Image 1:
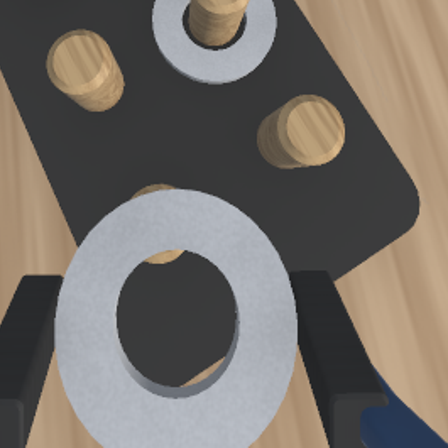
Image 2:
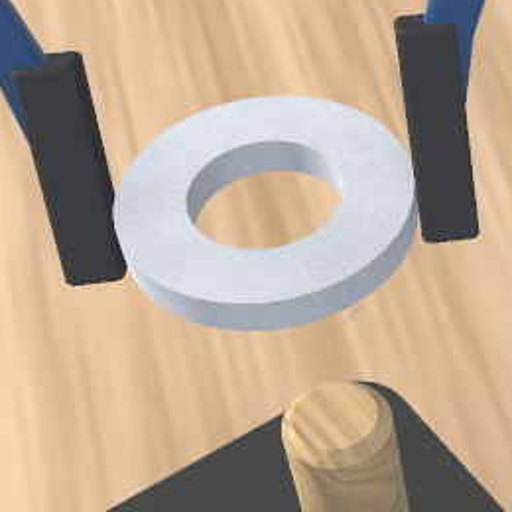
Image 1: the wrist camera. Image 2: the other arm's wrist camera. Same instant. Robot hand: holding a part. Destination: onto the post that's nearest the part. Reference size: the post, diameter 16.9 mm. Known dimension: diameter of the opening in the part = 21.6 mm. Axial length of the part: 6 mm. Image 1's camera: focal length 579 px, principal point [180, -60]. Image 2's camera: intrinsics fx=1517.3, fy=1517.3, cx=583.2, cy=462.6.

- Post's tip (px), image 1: [157, 223]
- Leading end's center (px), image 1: [176, 313]
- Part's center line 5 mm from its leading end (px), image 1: [176, 320]
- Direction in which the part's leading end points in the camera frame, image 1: [-0.01, 0.38, 0.92]
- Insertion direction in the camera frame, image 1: [-0.01, 0.38, 0.92]
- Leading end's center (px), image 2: [271, 223]
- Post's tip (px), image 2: [335, 415]
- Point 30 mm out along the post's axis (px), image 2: [303, 277]
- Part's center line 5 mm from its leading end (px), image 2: [265, 197]
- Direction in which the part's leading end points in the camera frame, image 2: [0.01, 0.60, 0.80]
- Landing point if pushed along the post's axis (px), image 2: [303, 355]
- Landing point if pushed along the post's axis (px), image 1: [176, 287]
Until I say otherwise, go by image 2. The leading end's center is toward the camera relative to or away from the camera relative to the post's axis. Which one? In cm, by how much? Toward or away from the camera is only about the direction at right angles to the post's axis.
Away, 1.33 cm
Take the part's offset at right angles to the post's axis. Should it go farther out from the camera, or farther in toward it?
Farther in toward the camera, 13.3 mm.
